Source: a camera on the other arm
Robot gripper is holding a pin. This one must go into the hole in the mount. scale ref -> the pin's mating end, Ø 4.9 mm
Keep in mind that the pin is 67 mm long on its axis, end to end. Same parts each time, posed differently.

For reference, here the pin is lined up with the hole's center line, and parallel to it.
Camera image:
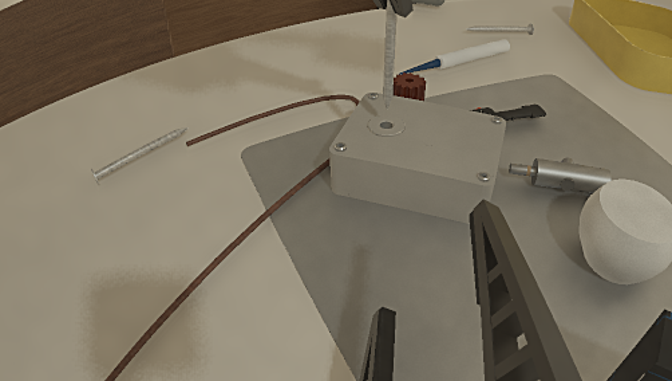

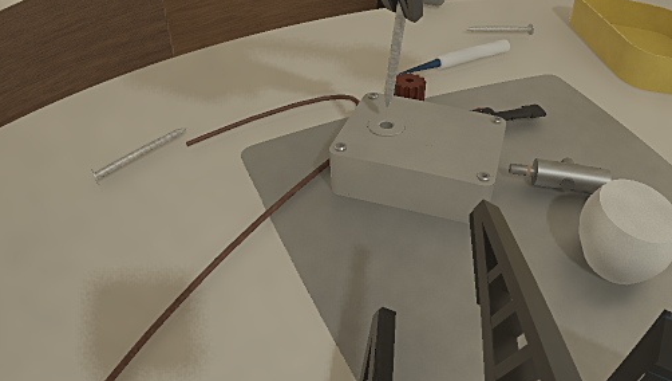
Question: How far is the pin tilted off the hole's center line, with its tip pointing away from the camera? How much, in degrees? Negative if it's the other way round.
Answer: +4

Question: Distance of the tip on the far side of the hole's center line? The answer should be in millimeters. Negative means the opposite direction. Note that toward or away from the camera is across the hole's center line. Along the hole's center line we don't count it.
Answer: +4.3
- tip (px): (386, 107)
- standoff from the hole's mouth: 8.0 mm

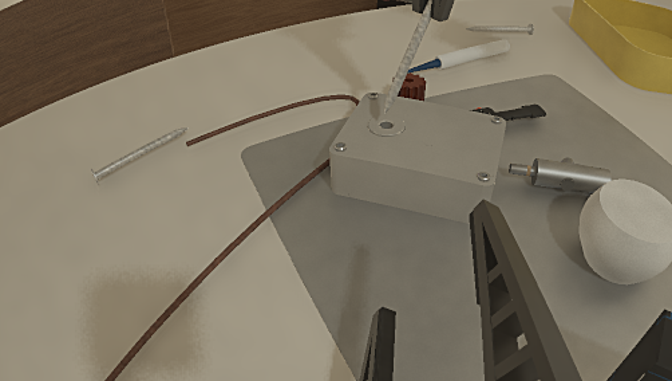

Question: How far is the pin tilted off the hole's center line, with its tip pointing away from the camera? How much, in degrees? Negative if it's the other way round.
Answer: -20

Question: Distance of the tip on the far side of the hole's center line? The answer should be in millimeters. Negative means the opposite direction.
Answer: -3.8
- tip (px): (384, 113)
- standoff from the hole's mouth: 9.1 mm

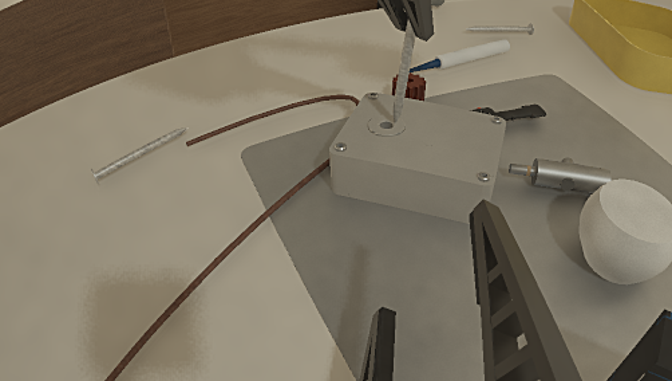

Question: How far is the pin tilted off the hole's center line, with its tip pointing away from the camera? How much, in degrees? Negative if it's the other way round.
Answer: +5

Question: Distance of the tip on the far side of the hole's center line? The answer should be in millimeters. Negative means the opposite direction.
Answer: +1.3
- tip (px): (395, 123)
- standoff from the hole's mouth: 0.2 mm

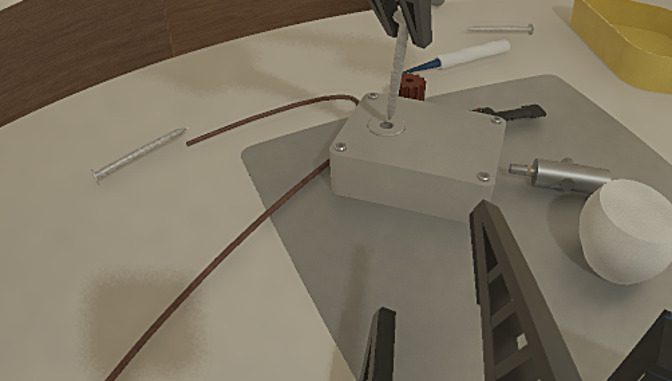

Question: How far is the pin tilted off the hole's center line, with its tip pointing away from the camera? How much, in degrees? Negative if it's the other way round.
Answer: +14

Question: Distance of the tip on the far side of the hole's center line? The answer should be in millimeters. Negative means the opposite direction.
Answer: +0.1
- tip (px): (389, 120)
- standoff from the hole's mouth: 2.5 mm

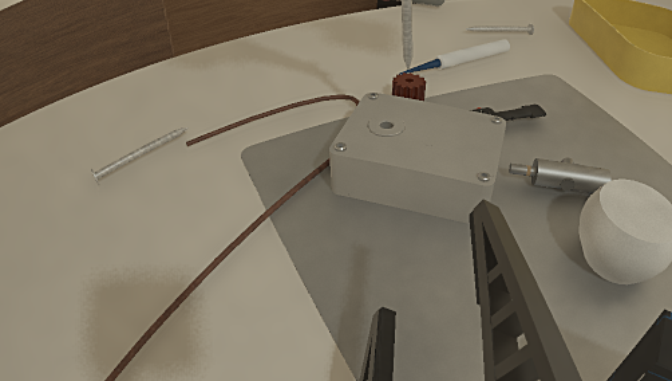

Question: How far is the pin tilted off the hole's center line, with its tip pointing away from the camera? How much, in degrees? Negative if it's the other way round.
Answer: +2

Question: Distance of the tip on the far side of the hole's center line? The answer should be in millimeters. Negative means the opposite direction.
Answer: +8.0
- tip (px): (408, 69)
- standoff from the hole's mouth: 28.8 mm

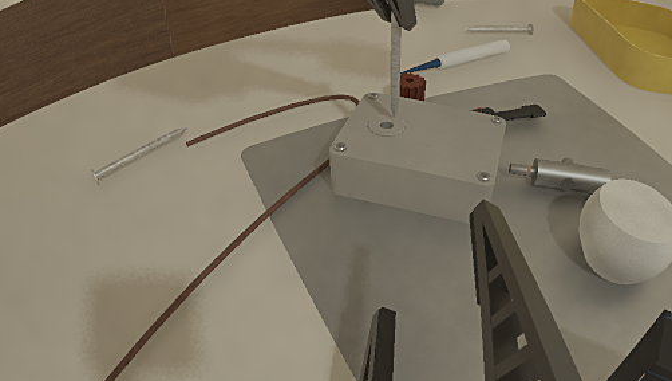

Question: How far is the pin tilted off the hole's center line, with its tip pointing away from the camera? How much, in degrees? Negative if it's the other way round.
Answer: +2

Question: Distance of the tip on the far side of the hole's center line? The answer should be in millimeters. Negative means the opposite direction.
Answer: +4.1
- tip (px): (394, 117)
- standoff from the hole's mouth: 2.1 mm

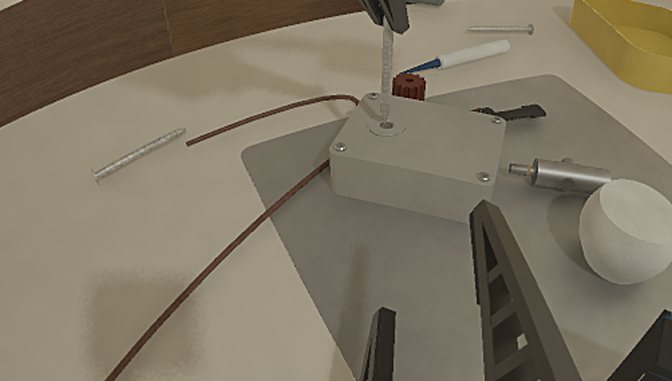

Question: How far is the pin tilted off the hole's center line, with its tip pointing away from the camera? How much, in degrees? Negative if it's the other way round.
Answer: 0

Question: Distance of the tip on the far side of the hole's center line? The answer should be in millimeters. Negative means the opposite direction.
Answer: -0.8
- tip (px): (384, 123)
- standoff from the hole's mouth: 1.1 mm
